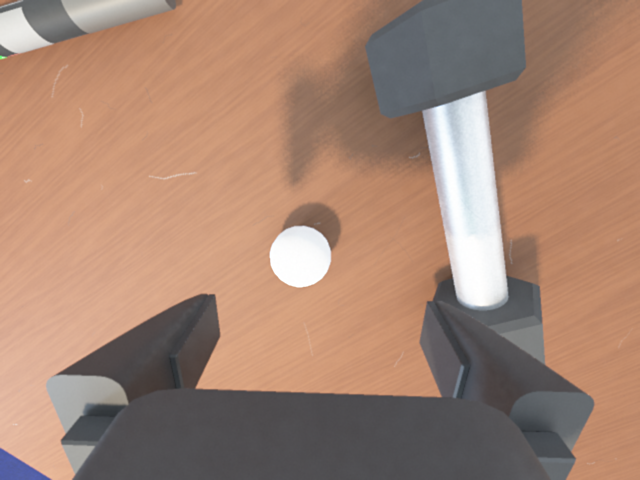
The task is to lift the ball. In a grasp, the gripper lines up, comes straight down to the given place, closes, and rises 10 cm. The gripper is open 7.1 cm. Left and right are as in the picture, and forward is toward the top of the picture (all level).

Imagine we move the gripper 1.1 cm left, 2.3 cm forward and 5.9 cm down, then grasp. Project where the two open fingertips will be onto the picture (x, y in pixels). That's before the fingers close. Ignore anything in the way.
(229, 204) and (371, 209)

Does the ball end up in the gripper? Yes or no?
No

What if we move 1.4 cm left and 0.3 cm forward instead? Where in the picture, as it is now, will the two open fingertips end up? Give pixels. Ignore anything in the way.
(178, 307) and (383, 313)

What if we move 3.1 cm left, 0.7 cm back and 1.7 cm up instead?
(103, 365) and (334, 373)

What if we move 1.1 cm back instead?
(222, 340) and (418, 347)

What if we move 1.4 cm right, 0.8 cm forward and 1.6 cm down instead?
(265, 273) and (449, 279)

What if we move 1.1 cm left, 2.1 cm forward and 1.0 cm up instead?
(160, 276) and (403, 283)

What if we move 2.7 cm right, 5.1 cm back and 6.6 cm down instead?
(308, 319) and (424, 322)
